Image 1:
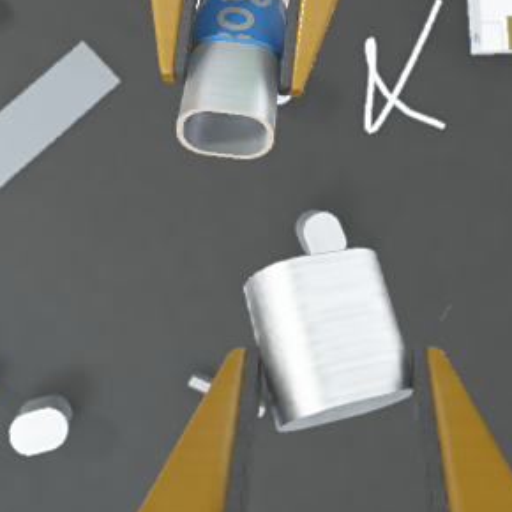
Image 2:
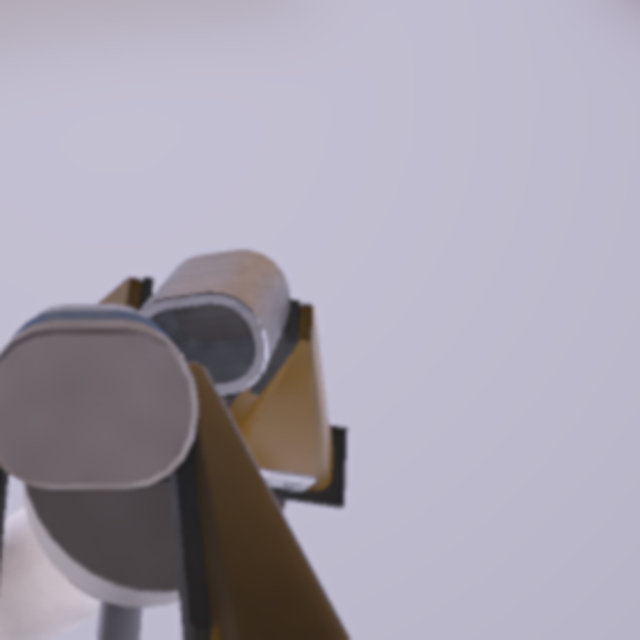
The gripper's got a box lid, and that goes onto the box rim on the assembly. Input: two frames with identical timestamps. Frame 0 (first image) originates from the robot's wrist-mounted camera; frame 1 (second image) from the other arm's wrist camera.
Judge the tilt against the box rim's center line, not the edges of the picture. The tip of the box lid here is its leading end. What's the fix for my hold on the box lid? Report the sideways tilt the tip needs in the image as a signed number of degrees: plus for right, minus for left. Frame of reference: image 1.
19°
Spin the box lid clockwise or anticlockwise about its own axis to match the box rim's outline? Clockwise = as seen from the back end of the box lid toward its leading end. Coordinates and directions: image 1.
anticlockwise
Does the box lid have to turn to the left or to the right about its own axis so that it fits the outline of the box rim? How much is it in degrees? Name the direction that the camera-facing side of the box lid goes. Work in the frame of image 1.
left, 12°
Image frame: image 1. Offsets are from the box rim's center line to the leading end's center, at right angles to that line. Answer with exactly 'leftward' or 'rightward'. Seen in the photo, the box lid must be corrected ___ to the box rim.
leftward
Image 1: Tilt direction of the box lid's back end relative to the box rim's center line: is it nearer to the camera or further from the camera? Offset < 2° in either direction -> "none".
further
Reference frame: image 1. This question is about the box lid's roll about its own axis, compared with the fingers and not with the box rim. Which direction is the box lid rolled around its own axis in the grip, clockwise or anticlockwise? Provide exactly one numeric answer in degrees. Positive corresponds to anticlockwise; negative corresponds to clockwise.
-23
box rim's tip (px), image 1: (225, 134)
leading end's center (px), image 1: (310, 270)
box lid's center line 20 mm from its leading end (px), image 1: (342, 388)
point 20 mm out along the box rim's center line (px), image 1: (213, 216)
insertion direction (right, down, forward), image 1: [0.01, -0.71, 0.70]
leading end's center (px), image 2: (197, 345)
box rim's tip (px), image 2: (89, 353)
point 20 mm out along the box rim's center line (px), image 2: (89, 338)
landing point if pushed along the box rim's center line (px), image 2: (218, 370)
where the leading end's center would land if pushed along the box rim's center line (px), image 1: (316, 136)
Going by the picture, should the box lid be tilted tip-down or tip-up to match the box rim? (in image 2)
tip-up
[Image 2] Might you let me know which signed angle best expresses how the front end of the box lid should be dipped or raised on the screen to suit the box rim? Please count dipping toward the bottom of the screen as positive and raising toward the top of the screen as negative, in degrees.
-16°
